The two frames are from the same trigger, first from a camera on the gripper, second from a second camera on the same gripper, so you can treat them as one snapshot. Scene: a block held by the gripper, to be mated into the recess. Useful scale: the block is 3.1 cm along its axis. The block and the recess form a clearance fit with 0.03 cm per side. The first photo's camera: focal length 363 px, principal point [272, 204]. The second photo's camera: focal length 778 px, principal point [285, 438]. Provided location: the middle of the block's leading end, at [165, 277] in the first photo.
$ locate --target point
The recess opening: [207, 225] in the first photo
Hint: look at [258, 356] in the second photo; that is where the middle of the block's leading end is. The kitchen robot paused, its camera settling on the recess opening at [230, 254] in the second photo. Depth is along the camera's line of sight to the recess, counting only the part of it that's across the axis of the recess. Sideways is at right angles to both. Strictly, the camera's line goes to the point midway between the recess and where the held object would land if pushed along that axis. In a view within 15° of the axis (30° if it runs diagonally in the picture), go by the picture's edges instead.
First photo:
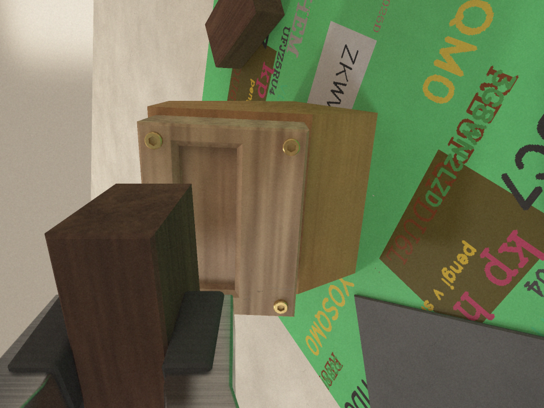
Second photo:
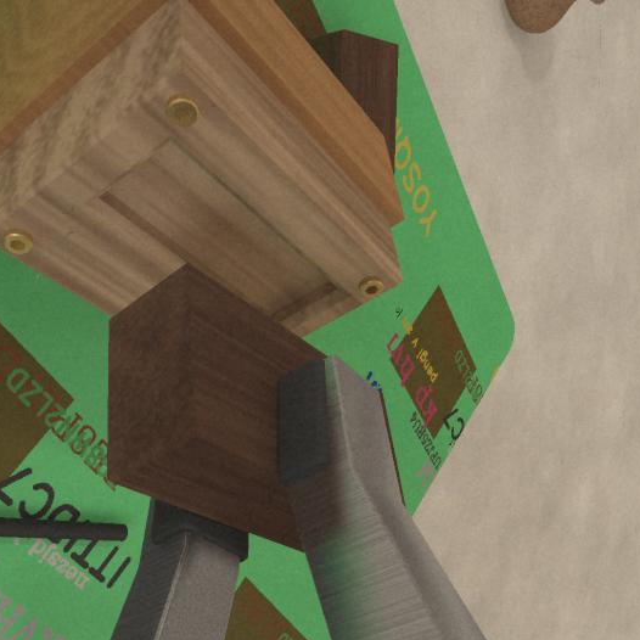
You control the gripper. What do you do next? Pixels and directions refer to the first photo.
Twist the block 3 degrees clockwise, as seen from its back end. Shift the block 4.7 mm right and 4.8 mm toward the camera. Then guide it straight in.
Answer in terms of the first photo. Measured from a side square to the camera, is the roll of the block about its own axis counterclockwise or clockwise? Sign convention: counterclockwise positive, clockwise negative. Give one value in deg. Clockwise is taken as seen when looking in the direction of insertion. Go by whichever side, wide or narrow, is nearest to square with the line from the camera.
29
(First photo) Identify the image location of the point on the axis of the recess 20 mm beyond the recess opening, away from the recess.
[196, 251]
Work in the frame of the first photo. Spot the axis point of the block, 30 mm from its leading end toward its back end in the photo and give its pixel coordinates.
[121, 361]
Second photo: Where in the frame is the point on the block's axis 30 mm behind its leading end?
[275, 507]
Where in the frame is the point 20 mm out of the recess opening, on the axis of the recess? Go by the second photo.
[237, 330]
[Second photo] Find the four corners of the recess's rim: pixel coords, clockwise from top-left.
[97, 205], [171, 148], [339, 295], [273, 332]
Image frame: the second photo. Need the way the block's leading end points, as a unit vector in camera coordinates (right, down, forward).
[-0.11, -0.86, 0.50]
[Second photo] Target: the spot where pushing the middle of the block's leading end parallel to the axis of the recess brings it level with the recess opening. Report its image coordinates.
[245, 232]
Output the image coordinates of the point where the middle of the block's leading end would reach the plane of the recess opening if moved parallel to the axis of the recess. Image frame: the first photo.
[189, 231]
